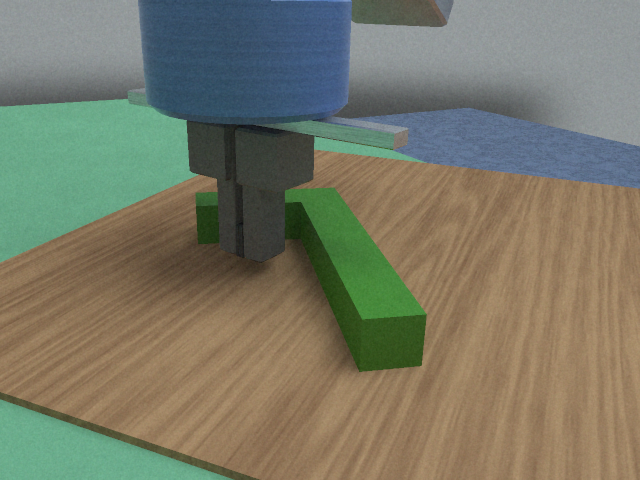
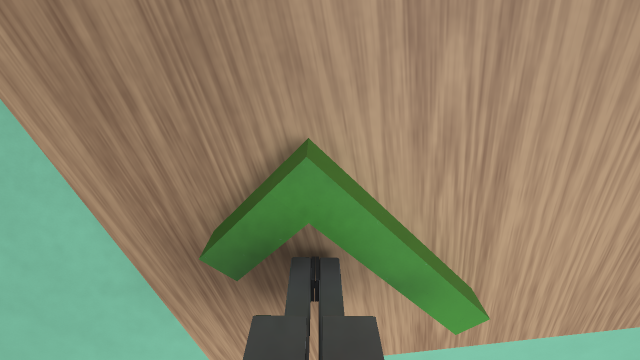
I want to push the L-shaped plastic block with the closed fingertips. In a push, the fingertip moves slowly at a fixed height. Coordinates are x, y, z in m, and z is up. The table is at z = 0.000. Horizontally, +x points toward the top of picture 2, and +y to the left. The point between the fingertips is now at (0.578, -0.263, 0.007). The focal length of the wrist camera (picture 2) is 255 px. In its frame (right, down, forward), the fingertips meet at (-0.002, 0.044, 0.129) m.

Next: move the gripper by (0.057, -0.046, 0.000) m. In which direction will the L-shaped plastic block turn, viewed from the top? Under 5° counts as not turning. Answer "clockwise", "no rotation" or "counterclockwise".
clockwise

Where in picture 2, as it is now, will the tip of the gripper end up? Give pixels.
(430, 165)

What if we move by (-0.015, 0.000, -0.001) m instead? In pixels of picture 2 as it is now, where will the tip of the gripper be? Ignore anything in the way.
(315, 284)
